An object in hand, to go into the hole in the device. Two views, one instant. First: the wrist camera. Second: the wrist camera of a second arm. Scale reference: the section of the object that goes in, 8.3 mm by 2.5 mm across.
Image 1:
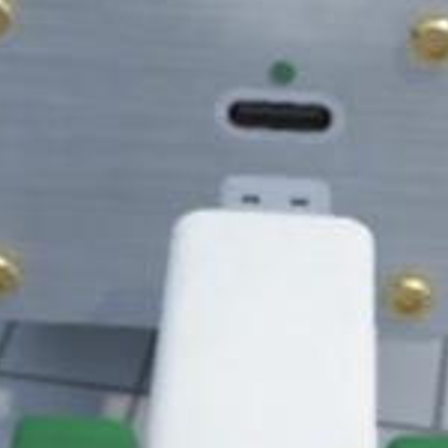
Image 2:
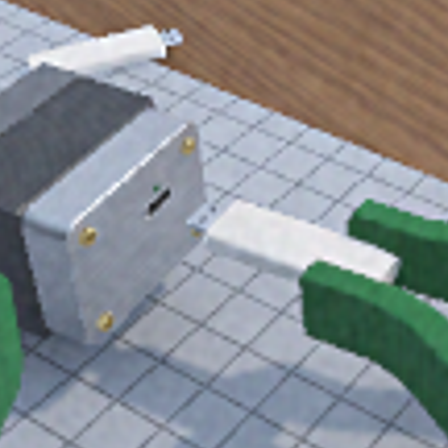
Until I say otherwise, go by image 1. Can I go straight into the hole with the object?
Yes. It's lined up and straight, so push it straight in.

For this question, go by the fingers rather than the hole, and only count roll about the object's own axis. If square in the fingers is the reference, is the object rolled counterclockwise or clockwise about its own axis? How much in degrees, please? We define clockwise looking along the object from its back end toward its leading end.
0°
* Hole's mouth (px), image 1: (280, 116)
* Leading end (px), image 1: (275, 189)
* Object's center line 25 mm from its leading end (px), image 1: (263, 405)
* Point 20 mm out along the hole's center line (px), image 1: (271, 264)
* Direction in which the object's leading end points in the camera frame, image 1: [0.00, -0.52, 0.85]
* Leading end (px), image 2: (196, 215)
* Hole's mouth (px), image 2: (158, 201)
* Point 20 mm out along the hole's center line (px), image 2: (231, 227)
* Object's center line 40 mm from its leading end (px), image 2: (350, 269)
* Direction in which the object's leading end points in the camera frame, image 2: [-0.91, -0.26, 0.33]
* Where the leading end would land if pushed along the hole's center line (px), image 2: (158, 201)
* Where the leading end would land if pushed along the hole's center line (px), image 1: (280, 116)

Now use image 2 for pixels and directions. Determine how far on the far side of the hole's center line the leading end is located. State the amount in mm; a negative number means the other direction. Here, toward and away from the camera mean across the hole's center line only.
0.0
